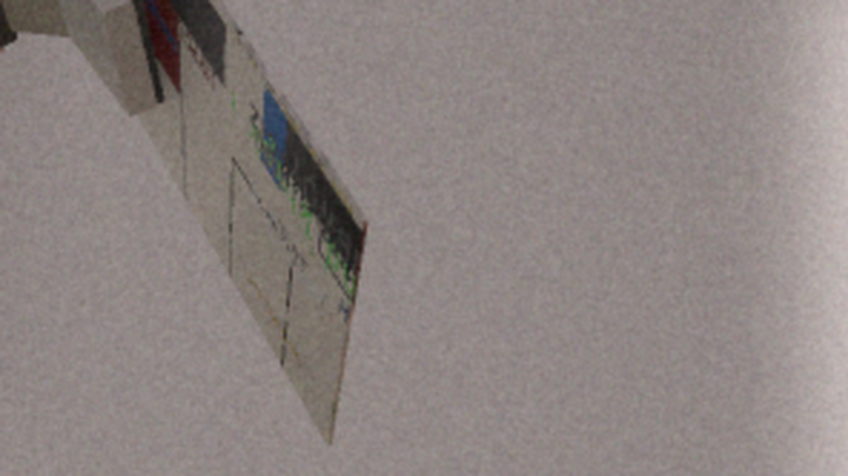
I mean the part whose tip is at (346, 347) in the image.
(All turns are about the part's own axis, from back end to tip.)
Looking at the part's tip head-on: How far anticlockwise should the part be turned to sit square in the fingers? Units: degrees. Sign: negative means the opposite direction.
8

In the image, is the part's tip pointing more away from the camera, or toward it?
toward

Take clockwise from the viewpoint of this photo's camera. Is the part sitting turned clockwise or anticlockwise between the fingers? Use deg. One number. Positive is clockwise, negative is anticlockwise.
8

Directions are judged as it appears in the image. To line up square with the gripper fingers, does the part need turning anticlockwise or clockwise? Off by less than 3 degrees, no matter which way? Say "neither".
anticlockwise

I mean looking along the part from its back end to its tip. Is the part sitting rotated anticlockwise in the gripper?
yes
